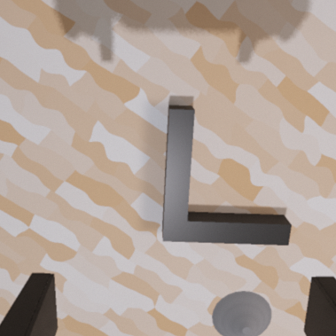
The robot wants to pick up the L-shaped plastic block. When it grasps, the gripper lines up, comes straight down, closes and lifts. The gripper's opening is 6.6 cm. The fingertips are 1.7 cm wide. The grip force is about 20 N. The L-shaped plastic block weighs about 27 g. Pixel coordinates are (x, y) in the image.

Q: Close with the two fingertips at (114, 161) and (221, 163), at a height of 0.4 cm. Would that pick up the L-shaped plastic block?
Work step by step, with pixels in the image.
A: Way in: clear.
The fingers overlap it by 1.0 cm from their tips.
Width at the pads: 1.4 cm
Once gripped, the pads press on it head-on.
Weight: about 27 g
Center of mass: (203, 198), 2.8 cm horizontally from the middle of where it's gripped
The pads can hold that.
Answer: Yes.
